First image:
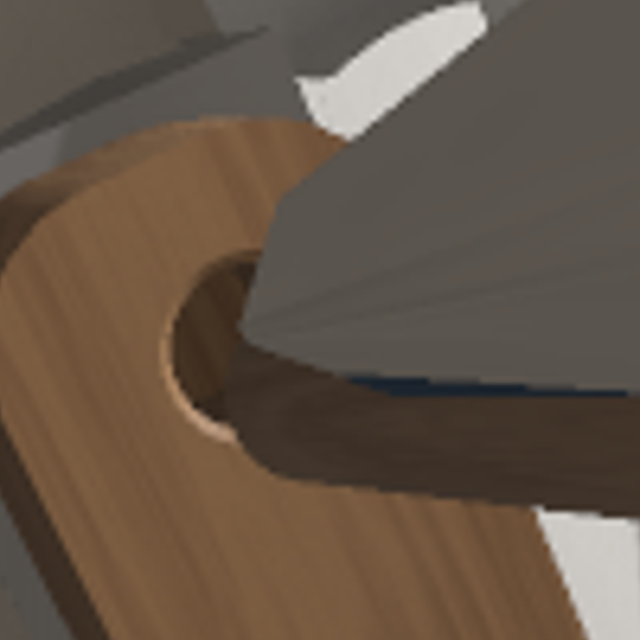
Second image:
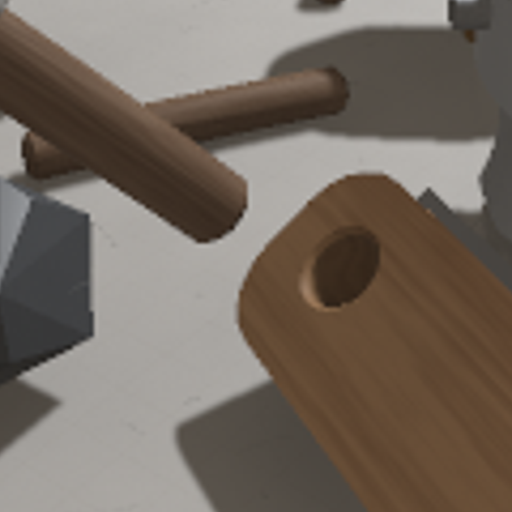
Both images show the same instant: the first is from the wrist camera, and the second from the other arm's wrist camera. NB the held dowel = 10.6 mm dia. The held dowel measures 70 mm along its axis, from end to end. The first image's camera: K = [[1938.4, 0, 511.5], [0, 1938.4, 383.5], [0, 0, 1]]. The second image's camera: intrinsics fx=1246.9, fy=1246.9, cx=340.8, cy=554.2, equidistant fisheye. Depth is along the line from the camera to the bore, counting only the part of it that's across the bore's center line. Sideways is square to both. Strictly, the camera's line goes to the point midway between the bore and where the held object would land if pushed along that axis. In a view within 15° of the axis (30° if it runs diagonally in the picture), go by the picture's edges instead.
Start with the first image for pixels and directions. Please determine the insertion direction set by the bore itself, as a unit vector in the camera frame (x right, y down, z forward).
[-0.46, -0.11, 0.88]

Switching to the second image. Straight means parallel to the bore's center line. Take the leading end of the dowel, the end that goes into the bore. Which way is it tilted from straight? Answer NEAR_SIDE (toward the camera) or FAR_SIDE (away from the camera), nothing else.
NEAR_SIDE

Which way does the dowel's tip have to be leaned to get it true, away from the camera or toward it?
Away

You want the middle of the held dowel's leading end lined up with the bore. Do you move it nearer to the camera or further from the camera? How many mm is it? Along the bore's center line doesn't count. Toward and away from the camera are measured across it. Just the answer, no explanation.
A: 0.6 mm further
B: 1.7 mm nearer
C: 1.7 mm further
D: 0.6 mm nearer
B

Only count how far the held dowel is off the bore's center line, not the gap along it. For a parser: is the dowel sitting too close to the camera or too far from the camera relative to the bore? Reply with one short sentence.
It is too far from the camera.

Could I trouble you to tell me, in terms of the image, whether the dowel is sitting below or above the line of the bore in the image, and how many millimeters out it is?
Below, 4.0 mm

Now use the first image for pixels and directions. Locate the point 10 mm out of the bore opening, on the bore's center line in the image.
x=308, y=362

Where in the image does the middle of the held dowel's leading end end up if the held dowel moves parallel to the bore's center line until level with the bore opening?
x=197, y=359

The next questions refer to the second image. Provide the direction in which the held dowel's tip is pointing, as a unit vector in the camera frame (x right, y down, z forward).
[0.66, 0.36, 0.66]

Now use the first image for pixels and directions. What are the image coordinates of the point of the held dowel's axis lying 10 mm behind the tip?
x=351, y=390

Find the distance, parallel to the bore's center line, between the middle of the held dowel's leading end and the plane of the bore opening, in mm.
20.6 mm

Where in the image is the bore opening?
x=256, y=347

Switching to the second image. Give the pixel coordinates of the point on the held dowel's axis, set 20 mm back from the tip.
x=113, y=135

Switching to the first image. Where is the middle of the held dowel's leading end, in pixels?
x=306, y=393

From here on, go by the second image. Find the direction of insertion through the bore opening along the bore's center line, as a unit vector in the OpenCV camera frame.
[0.55, 0.29, 0.78]

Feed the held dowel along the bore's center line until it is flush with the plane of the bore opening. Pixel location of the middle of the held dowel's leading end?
x=315, y=283

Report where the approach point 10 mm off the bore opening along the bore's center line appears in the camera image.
x=299, y=234

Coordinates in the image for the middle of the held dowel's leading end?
x=227, y=215

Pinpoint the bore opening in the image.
x=339, y=267
